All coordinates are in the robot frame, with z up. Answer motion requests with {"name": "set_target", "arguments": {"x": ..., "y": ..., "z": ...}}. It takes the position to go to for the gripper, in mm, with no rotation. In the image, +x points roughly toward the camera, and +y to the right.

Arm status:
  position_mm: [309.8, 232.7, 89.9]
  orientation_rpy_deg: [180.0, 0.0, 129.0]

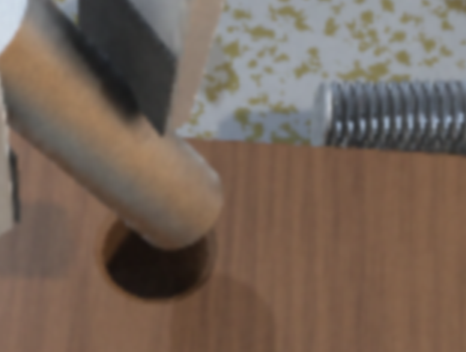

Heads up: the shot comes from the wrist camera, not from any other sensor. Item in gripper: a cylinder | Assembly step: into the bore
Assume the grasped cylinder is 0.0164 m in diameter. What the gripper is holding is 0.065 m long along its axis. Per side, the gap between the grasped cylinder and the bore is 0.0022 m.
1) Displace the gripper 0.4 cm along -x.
{"name": "set_target", "arguments": {"x": 305.8, "y": 232.7, "z": 89.9}}

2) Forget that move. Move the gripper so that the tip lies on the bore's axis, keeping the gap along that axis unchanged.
{"name": "set_target", "arguments": {"x": 309.1, "y": 230.2, "z": 89.9}}
